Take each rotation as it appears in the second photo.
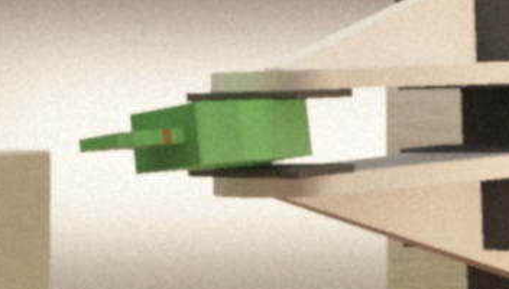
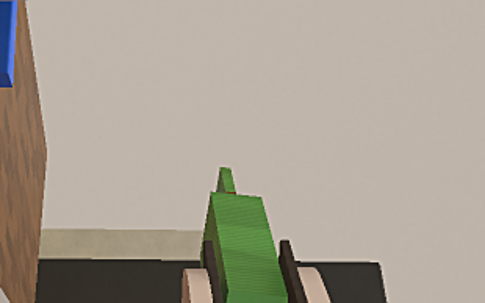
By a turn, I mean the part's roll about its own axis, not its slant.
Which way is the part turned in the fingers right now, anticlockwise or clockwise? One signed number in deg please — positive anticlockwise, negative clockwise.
-7
